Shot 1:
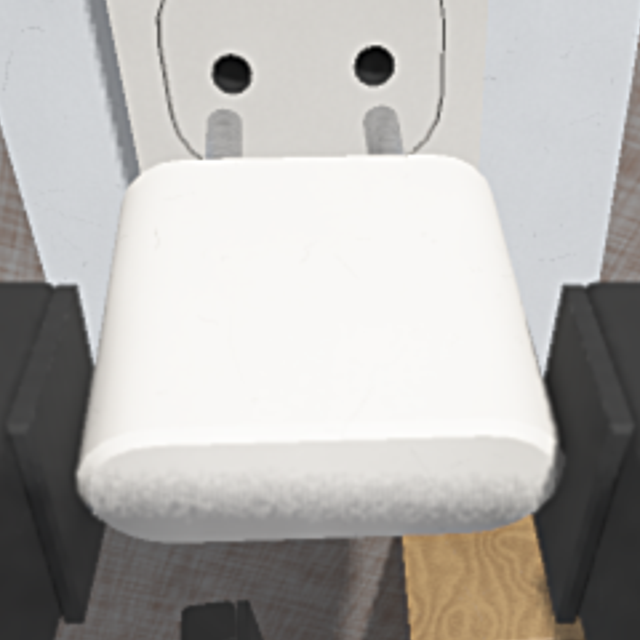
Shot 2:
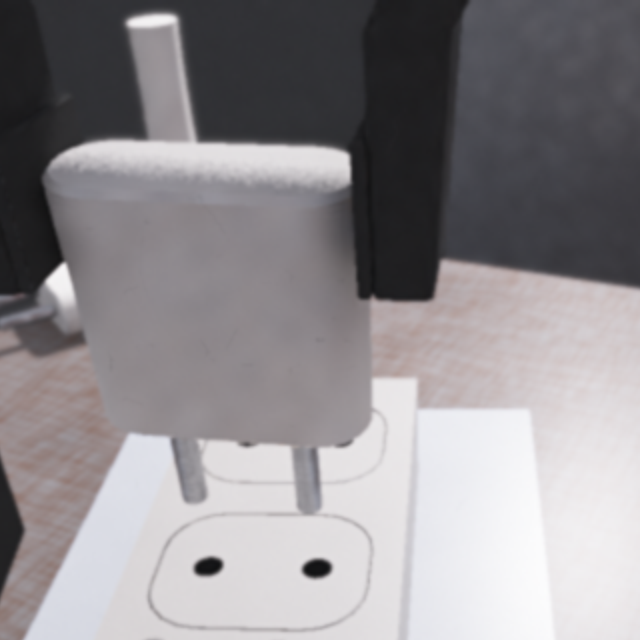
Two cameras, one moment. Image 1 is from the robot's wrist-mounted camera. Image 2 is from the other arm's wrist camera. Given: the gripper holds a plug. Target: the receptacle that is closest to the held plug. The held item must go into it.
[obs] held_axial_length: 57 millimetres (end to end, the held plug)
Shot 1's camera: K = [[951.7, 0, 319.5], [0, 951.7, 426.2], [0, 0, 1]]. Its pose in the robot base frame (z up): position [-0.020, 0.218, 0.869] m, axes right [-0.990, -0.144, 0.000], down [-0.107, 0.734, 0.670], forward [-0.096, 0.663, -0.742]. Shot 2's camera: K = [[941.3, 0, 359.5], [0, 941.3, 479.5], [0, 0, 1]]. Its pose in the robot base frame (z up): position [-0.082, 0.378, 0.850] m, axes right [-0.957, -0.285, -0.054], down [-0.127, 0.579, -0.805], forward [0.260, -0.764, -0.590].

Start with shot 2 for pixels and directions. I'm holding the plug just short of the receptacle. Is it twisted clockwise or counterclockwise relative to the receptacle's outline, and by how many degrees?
Clockwise, 3 degrees.

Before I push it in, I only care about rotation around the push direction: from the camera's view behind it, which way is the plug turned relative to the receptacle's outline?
Clockwise

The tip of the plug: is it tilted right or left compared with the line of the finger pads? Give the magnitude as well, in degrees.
Left, 2°

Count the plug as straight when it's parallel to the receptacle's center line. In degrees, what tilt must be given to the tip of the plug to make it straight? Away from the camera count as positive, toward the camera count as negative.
-7°

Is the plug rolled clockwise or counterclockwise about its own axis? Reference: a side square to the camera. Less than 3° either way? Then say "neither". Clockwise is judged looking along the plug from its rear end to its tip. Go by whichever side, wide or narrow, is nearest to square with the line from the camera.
Clockwise

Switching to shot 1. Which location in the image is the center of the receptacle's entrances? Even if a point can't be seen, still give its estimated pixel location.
(302, 70)

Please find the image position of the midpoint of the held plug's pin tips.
(302, 121)

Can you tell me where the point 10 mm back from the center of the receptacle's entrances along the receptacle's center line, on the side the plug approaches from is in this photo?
(301, 101)

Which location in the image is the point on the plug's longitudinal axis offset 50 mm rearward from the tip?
(319, 428)

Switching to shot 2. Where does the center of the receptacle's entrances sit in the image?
(262, 567)

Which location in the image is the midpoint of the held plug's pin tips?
(252, 502)

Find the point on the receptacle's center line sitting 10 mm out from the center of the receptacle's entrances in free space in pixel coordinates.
(255, 522)

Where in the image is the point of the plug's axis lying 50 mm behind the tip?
(210, 219)

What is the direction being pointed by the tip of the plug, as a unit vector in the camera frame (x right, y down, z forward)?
[0.03, 0.73, 0.68]

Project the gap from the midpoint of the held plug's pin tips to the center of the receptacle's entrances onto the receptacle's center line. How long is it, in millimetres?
14.6 mm

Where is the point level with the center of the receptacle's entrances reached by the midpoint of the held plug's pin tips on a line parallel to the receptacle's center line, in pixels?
(262, 569)

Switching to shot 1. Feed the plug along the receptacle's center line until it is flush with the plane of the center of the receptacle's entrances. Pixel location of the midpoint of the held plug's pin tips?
(304, 74)
